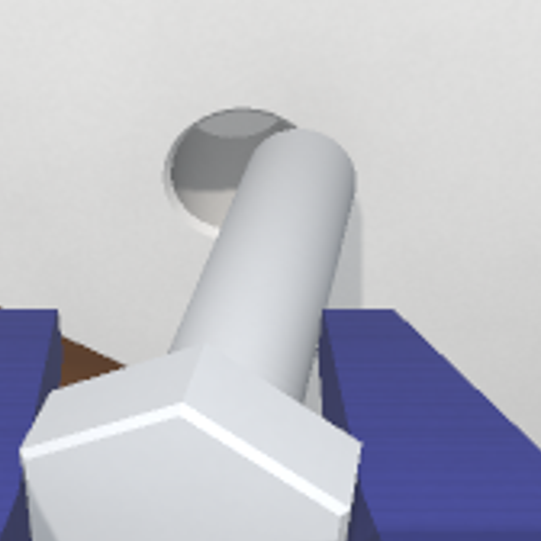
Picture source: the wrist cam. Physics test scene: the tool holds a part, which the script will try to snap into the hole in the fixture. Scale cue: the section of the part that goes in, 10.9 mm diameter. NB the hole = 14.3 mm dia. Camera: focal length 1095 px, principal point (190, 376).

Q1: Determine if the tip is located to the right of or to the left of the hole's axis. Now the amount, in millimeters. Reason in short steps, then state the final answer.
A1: Tip at (302, 174), hole at (240, 177)
Gap along the axis ≈ 2.1 mm
Pushed straight in, it lands at (301, 163)
Its miss has a component of 61.8 px to the right
Scale that way ≈ 9.88 px/mm
Offset = 61.8 / 9.88 = 6.3 mm
So: Right, 6.3 mm
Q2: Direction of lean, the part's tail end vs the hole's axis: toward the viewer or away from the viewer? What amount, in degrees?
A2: Toward, 7°
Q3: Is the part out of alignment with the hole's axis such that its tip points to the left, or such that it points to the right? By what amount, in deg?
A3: Right, 12°
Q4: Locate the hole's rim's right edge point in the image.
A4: (310, 169)
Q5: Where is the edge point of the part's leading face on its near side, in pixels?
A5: (301, 135)
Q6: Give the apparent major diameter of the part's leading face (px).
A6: 84 px
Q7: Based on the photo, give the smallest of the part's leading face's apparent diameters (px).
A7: 75 px
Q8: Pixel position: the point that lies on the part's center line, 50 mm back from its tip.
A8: (186, 524)
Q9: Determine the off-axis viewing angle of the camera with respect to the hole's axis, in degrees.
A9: 33°
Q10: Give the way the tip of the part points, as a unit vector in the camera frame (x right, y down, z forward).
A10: [0.23, -0.59, 0.77]
